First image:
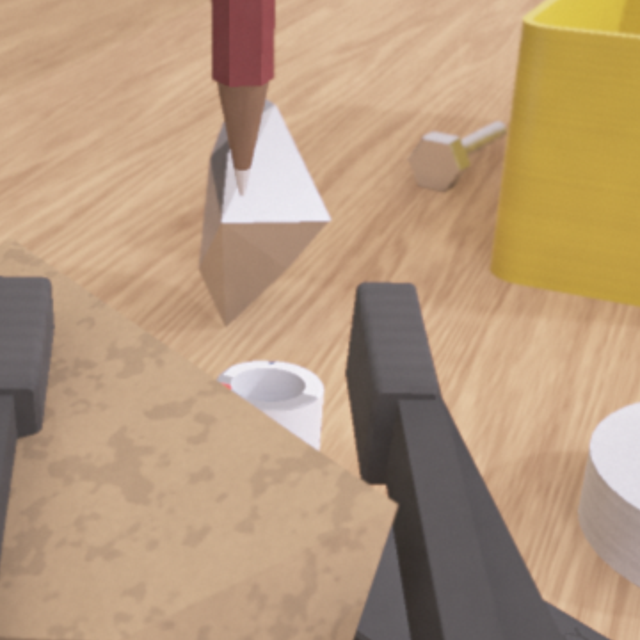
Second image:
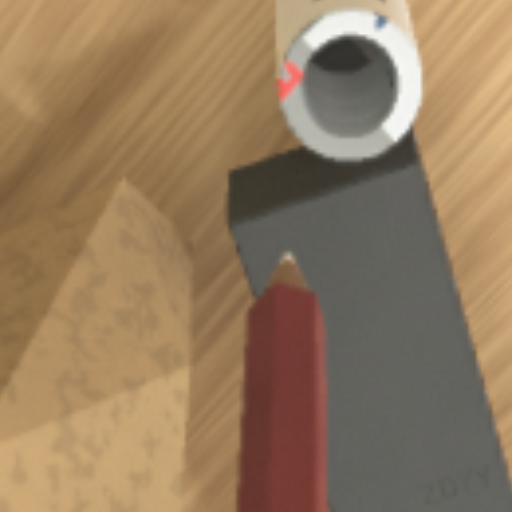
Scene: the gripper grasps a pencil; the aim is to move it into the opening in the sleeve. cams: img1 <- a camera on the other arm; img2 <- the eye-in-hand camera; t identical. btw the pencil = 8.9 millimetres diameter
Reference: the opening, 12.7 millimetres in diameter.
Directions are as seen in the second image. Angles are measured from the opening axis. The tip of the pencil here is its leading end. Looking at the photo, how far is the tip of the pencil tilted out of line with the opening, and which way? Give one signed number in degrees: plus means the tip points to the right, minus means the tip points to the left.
2°

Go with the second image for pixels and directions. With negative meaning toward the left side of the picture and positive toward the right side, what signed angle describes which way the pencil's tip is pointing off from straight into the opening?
+2°

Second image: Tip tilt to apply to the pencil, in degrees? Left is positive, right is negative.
+2°

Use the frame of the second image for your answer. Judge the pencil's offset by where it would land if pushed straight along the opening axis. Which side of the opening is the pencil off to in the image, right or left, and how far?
Left, 9.3 mm

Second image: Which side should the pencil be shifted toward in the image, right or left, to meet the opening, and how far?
Right, 9.3 mm

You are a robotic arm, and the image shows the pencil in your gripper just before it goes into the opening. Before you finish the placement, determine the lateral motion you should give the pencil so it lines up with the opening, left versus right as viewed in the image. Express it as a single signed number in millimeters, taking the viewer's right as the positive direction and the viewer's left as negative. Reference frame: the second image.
+9.3 mm

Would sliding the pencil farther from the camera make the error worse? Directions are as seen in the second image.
Yes

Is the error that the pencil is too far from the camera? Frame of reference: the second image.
Yes
